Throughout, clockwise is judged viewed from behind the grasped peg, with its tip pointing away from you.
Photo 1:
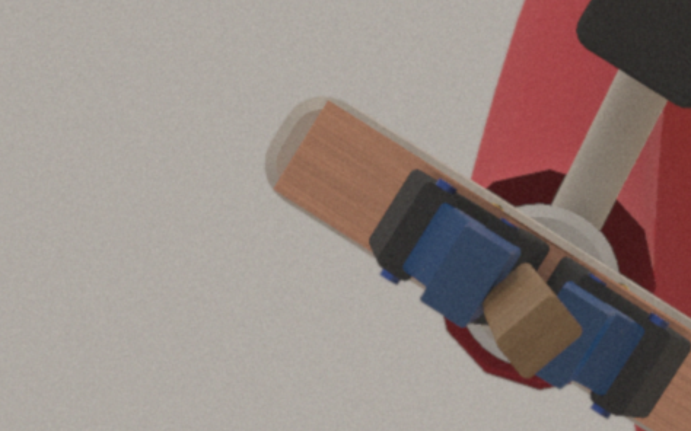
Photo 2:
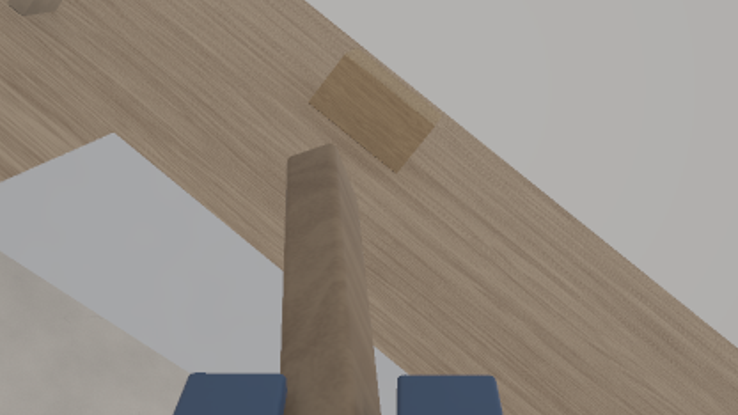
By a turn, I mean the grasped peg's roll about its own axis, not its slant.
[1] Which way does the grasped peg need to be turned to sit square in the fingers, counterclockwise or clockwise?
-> clockwise
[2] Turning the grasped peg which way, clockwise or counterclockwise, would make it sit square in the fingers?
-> clockwise
